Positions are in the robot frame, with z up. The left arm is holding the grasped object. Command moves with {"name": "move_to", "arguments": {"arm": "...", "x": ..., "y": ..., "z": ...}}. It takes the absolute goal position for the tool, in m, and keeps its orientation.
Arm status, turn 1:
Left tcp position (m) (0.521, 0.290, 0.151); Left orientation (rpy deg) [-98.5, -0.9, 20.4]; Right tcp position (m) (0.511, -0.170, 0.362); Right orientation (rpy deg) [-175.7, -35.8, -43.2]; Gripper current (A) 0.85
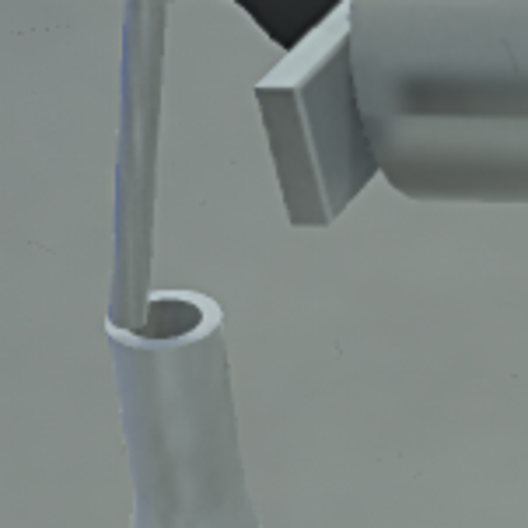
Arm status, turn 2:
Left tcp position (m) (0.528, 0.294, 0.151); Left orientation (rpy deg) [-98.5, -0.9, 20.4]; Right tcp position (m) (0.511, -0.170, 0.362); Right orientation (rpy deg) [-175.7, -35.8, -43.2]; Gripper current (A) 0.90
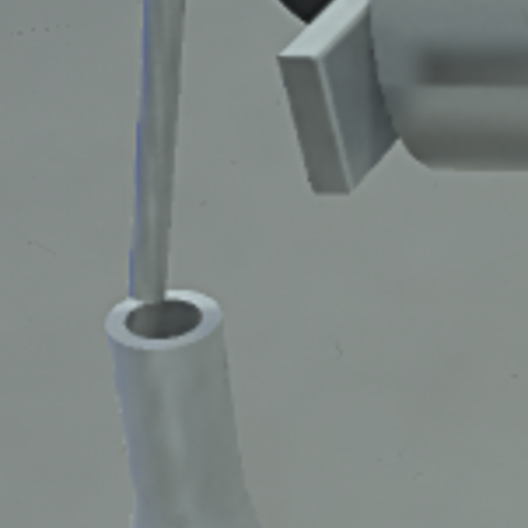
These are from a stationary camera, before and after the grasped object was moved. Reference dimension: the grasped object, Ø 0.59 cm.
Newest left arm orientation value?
[-98.5, -0.9, 20.4]
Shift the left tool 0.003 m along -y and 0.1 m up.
{"name": "move_to", "arguments": {"arm": "left", "x": 0.528, "y": 0.291, "z": 0.251}}
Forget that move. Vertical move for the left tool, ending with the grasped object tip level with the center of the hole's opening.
{"name": "move_to", "arguments": {"arm": "left", "x": 0.528, "y": 0.294, "z": 0.147}}
